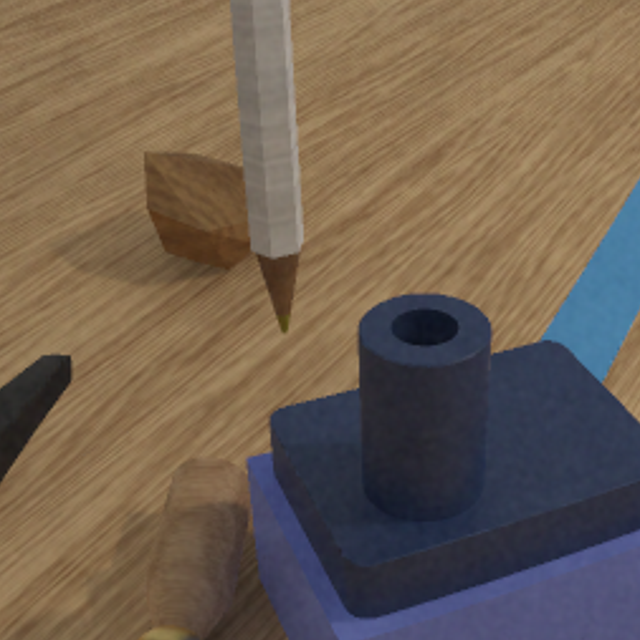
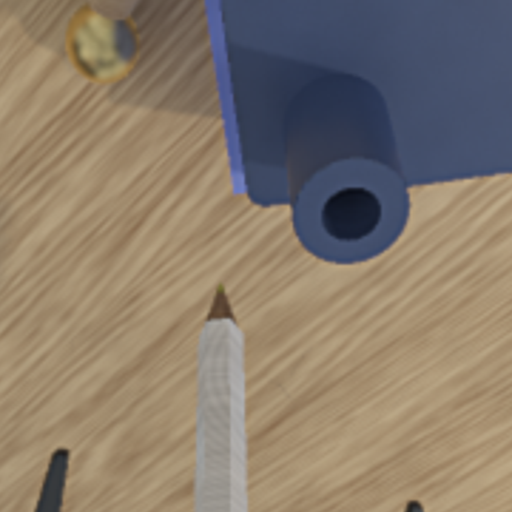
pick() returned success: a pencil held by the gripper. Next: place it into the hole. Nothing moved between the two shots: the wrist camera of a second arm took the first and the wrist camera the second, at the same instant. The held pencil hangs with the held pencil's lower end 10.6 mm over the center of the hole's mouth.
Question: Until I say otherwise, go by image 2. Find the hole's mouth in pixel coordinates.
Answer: [351, 214]
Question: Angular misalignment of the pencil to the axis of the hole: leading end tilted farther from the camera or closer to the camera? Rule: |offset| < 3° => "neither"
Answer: neither
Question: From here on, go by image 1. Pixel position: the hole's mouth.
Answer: [424, 327]
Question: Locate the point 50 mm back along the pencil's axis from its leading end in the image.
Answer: [264, 69]
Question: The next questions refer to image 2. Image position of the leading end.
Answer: [220, 284]
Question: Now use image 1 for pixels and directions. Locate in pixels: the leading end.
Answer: [284, 333]
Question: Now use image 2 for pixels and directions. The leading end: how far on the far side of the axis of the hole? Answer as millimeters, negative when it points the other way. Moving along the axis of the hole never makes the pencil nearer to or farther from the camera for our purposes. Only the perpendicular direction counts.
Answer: +6.9
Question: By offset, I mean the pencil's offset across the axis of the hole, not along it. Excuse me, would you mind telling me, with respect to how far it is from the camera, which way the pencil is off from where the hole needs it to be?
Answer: Too far from the camera
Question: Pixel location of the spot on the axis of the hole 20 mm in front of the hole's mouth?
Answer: [360, 267]
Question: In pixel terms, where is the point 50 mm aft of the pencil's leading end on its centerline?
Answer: [220, 440]
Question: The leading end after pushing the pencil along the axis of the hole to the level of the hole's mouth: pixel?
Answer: [220, 257]
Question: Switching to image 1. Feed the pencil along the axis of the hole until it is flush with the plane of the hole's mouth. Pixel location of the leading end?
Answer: [288, 380]
